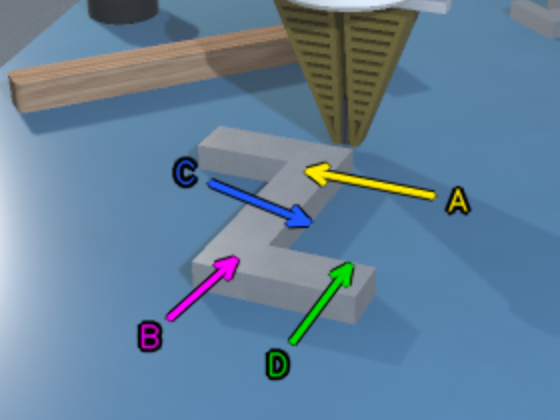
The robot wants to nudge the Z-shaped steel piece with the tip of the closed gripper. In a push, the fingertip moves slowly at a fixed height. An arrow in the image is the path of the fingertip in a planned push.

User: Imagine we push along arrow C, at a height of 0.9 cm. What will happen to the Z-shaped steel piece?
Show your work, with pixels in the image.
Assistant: The push goes from [211, 183] to [307, 222].
In the image, it goes mostly right.
The center of mass is at [279, 213].
The push's line passes through the center of mass.
Pushing right, through the center of mass, slides it with almost no turn.
Answer: It slides along with almost no turn.
